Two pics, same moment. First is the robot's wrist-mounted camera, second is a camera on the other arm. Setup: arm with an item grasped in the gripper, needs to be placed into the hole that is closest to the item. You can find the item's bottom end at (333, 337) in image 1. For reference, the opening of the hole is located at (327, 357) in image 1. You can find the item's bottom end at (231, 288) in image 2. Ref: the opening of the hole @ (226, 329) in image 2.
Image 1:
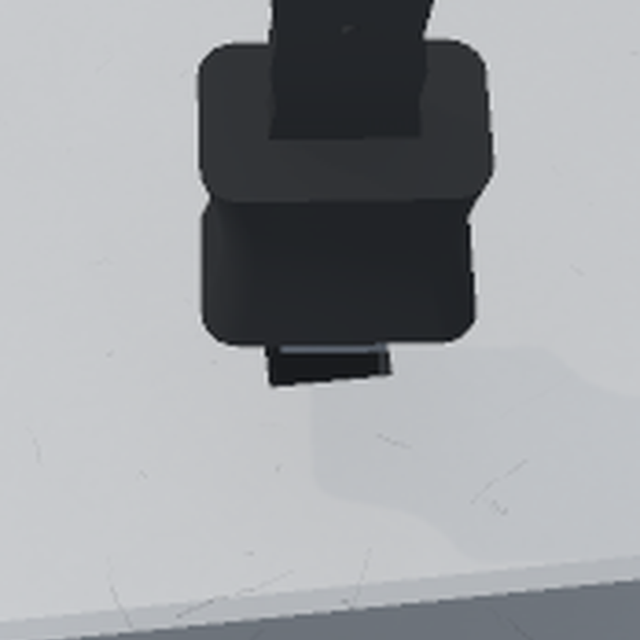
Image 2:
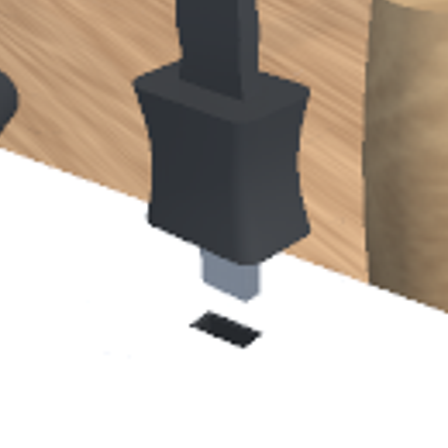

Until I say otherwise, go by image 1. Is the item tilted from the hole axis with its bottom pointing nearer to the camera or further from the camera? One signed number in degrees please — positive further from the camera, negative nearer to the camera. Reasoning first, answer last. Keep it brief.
If it were straight, the item would be seen about 33° from end-on
It's seen about 32° from end-on
Its back end leans 33 - 32 = 1° nearer to the camera, so its bottom points further from the camera
Final answer: 1
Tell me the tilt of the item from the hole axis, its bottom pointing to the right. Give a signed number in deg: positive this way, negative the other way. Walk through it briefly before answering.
Bottom at (333, 337)
30 mm back along its center line: (346, 70)
If it were straight, that would be at (338, 57)
The difference has a component of 8.8 px to the right
At about 16.97 px/mm, that's 8.8 / 16.97 = 0.5 mm
Its back end leans asin(0.5 / 30) = 1° that way, so its bottom points to the left
Final answer: -1
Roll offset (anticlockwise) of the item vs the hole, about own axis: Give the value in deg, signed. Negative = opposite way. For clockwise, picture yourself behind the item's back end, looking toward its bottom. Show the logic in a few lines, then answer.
Across its bottom, its midline runs from (280, 338) to (386, 336)
Matched to the hole, that would run from (280, 342) to (385, 332)
So it's rolled about 5° clockwise
Final answer: -5
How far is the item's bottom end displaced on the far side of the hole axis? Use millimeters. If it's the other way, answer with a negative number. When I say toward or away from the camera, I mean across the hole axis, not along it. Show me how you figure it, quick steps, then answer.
Image 1: bottom at (333, 337), hole at (327, 357)
Image 2: bottom at (231, 288), hole at (226, 329)
Let g be the gap along the axis, d the offset away from image 1's camera, and s the offset to the right in image 1
s ≈ 0.3 mm
In image 1 it looks 1.4 mm out along the axis: 0.55 g + 0.84 d = 1.4
In image 2 it looks 4.8 mm out along the axis: 0.81 g - 0.39 d + 0.44 s = 4.8
Solving: g = 5.0 mm, d = -1.6 mm
Final answer: -1.6
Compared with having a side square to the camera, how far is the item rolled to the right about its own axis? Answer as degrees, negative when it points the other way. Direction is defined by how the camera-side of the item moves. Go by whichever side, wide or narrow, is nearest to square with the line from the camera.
5
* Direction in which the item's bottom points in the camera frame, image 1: [0.00, 0.57, 0.82]
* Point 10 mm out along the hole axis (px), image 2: (220, 259)
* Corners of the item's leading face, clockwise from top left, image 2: (202, 282), (217, 274), (260, 294), (246, 303)
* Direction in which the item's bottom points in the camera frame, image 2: [0.01, 0.80, 0.61]
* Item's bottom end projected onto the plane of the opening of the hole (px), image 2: (233, 322)
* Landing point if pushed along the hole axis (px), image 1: (332, 377)
